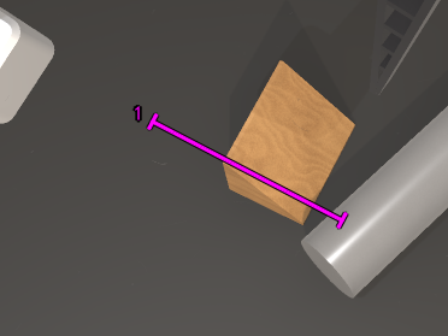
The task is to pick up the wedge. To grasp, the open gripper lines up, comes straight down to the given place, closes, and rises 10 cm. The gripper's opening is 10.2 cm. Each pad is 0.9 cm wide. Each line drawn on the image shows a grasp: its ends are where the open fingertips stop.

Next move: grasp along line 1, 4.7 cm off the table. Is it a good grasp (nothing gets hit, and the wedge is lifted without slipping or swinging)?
No.
